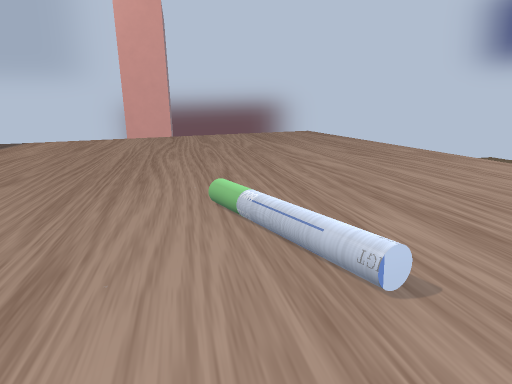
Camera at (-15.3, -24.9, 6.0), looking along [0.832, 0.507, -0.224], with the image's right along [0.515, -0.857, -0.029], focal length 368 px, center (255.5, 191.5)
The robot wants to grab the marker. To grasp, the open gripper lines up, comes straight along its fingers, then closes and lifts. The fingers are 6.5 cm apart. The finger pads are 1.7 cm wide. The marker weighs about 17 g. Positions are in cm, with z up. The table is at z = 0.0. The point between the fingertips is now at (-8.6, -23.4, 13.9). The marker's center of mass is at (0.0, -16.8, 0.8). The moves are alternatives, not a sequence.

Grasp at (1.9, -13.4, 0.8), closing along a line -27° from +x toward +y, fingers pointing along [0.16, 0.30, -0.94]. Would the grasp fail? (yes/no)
no

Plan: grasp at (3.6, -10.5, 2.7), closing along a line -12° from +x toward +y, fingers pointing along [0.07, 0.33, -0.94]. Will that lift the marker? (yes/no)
no

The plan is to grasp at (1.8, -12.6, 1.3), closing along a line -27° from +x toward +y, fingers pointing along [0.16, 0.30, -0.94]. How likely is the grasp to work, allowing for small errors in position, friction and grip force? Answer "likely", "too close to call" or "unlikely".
too close to call

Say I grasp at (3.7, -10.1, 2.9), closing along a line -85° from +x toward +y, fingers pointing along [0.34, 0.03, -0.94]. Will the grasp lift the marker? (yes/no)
no

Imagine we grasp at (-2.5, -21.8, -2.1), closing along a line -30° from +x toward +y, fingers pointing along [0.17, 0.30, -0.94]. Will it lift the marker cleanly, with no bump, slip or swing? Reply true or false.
false
